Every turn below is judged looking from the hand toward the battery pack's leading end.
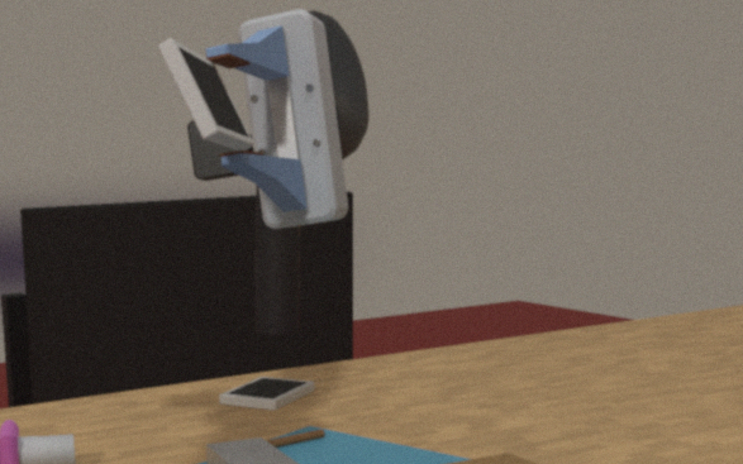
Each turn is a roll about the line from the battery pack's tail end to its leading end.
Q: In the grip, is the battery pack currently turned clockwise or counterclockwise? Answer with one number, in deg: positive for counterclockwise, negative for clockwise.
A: -19
